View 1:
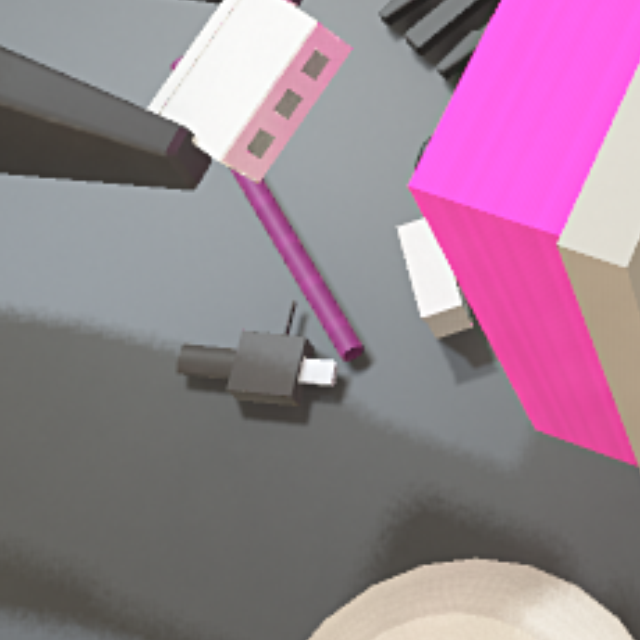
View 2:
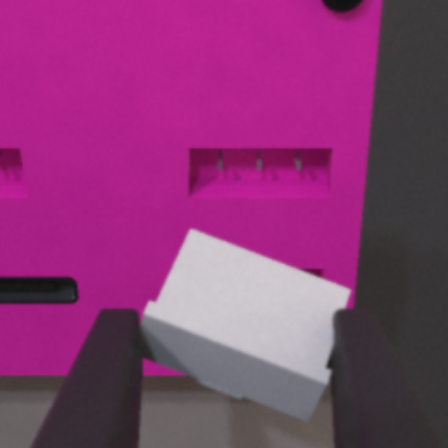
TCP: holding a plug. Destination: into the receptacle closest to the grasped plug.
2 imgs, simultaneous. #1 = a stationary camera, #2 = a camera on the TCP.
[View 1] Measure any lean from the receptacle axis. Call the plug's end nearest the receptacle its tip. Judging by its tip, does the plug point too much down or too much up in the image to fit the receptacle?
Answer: down

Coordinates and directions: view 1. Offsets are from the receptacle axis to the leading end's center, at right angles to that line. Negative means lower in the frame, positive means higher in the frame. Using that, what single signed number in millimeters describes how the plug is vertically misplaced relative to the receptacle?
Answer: +2 mm

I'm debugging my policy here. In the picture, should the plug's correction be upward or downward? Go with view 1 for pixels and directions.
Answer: Downward

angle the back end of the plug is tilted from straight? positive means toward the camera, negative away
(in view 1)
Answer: -16°

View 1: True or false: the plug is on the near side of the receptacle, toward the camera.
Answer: True

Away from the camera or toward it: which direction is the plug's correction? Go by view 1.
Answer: Away from the camera.

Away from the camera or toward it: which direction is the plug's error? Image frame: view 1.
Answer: Toward the camera.
